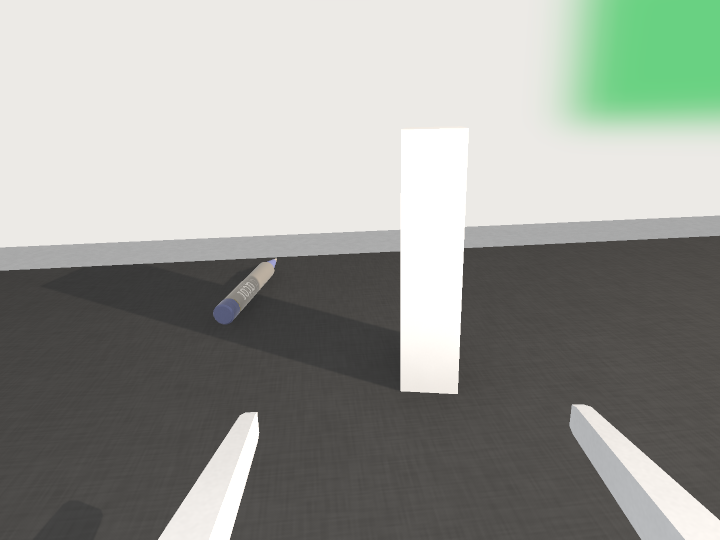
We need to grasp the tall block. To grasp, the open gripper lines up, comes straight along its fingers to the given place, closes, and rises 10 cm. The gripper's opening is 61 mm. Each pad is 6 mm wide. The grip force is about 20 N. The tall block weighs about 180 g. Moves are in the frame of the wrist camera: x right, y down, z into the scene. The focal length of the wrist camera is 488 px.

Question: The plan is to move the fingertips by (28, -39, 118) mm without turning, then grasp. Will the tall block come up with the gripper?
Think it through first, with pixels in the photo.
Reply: Open fingertips: (378, 249) and (518, 246)
Their height above the table: 77 mm
Way in: clear.
Between the pads: nothing. They close 6 mm short of it.
Answer: No.
